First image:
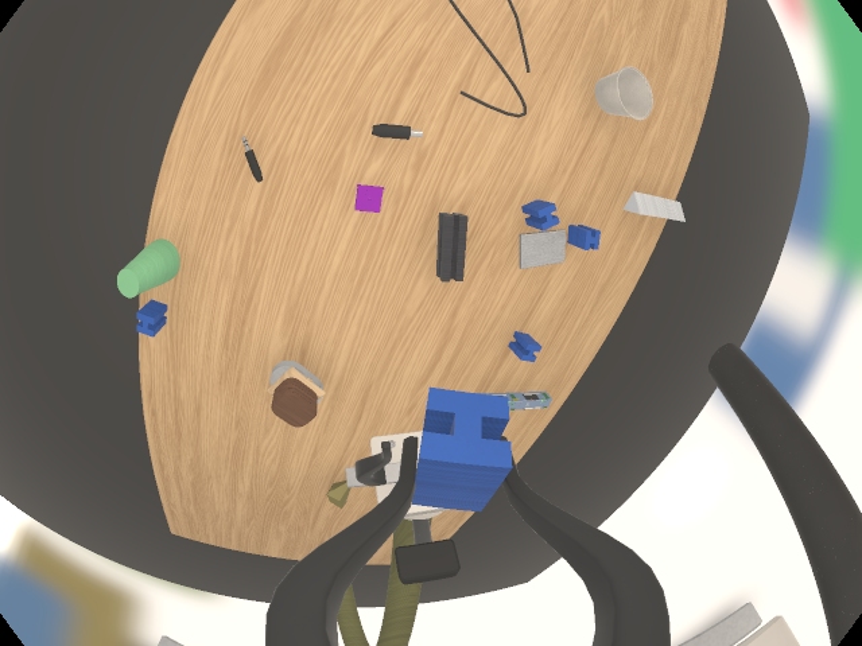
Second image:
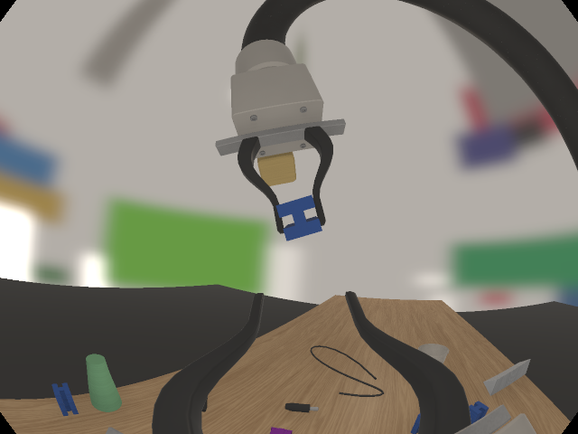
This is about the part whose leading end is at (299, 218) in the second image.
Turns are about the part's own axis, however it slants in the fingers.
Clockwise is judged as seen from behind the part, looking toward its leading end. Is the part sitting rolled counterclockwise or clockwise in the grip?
Clockwise
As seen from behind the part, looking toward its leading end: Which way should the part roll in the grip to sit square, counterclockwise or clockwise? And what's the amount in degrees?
6° counterclockwise
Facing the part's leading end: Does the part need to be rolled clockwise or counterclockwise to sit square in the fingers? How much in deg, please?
6° clockwise
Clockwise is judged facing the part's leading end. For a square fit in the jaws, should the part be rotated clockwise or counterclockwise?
Clockwise
